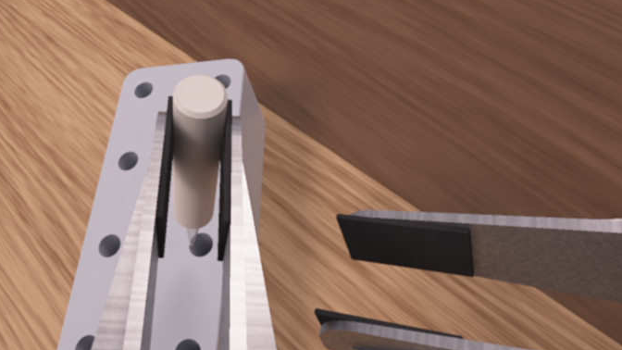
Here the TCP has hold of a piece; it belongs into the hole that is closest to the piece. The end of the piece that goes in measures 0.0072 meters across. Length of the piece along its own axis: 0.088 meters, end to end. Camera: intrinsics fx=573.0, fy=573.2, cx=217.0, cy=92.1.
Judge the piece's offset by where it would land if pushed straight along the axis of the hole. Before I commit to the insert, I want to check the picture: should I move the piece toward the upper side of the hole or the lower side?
Move it toward the upper side in the picture.

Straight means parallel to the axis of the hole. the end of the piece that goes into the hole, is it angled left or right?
left
